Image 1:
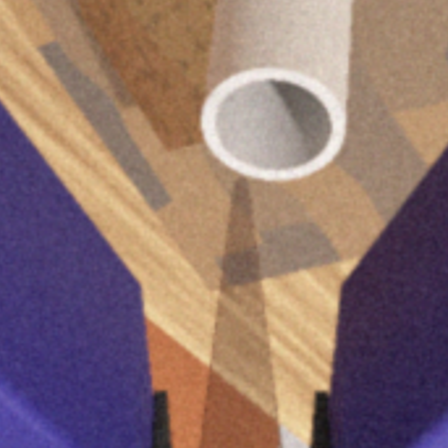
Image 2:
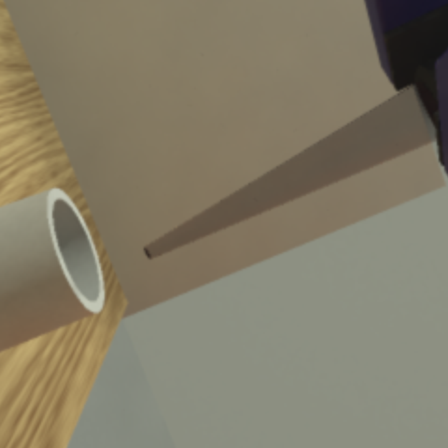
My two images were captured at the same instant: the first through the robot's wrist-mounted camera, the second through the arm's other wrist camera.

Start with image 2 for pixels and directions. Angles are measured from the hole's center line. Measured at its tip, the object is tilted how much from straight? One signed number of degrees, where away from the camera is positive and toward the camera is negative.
+2°
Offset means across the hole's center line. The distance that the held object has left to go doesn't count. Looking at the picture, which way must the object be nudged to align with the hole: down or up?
Up
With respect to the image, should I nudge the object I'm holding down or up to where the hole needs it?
up
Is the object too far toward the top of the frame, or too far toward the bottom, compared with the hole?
Too far toward the bottom
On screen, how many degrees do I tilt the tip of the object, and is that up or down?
6°, up
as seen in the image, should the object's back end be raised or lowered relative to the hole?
it should be lowered.
